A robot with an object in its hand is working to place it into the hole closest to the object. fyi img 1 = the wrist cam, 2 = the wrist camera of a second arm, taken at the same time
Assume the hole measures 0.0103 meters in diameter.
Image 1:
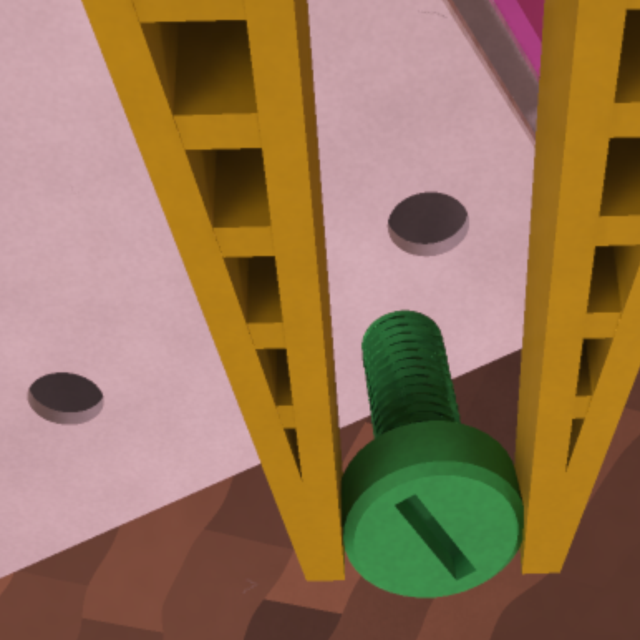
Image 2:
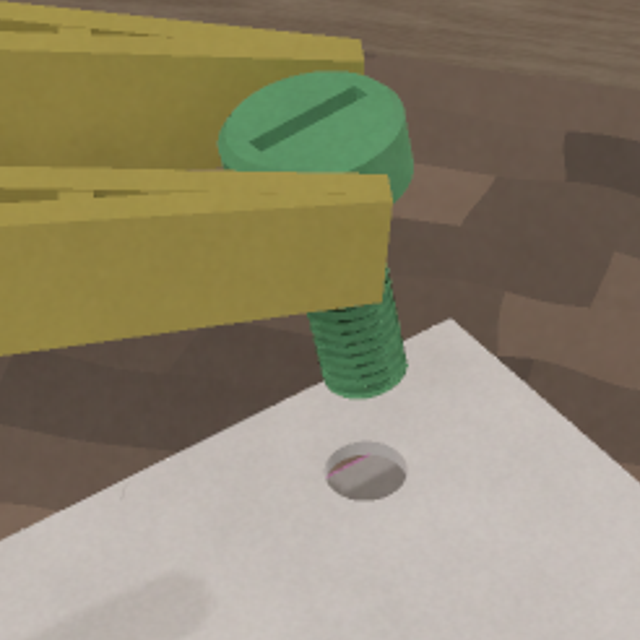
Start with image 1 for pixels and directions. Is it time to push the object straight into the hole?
Not yet. Tilt the object's back end 3° left and 8° away from the camera, pivoting on its tip. Move the object 4.6 mm right. Then slide it straight in.
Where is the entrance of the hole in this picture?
[428, 224]
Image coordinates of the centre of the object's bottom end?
[402, 342]
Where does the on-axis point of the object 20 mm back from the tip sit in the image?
[421, 452]
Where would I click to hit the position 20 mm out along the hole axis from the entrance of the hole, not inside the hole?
[440, 337]
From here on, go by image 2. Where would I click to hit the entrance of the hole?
[365, 470]
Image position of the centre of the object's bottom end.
[365, 372]
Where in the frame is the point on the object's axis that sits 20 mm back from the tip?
[333, 230]
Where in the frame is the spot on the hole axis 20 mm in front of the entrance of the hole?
[361, 350]
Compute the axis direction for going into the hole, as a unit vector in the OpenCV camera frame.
[0.02, 0.68, 0.73]
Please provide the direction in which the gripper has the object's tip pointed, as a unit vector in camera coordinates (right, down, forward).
[0.16, 0.69, 0.70]
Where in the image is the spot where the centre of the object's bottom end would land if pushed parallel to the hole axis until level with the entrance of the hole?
[369, 497]
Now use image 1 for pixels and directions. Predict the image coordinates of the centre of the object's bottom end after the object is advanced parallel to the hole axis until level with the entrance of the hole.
[391, 226]
